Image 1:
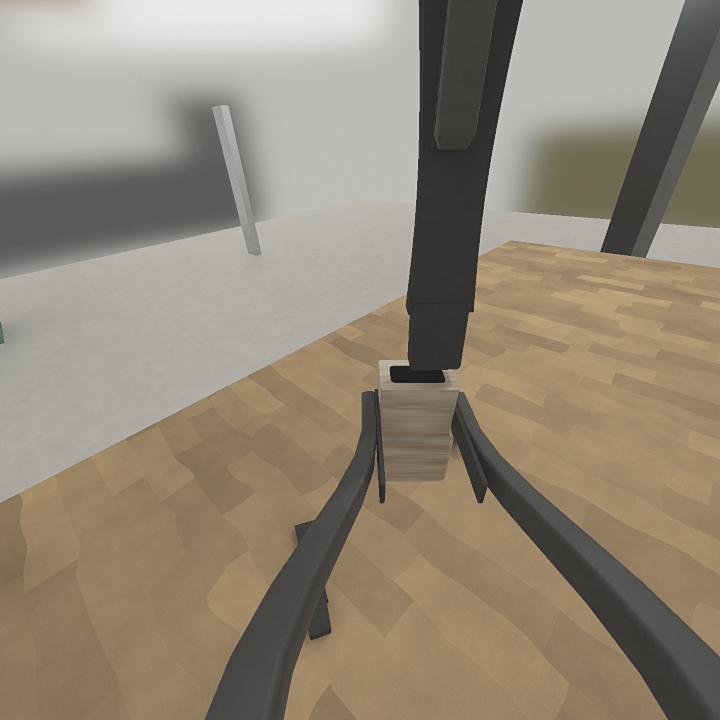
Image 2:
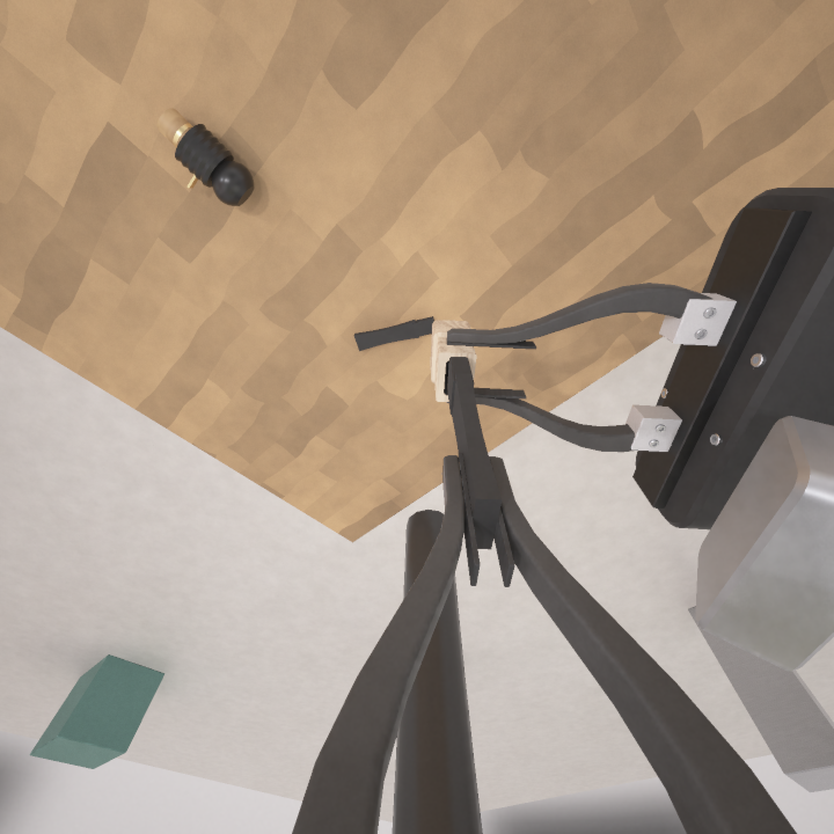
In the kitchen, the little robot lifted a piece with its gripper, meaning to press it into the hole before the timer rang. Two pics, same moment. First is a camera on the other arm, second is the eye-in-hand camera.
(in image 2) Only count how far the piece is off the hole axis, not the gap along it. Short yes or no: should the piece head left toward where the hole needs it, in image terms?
Yes

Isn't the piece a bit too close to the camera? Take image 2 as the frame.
Yes

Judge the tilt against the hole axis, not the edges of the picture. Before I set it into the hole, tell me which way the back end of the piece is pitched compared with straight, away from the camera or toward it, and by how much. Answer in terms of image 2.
Away from the camera by 2°

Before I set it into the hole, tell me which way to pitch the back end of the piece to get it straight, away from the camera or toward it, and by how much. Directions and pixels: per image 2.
Toward the camera by 2°

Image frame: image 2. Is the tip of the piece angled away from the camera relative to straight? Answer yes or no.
no
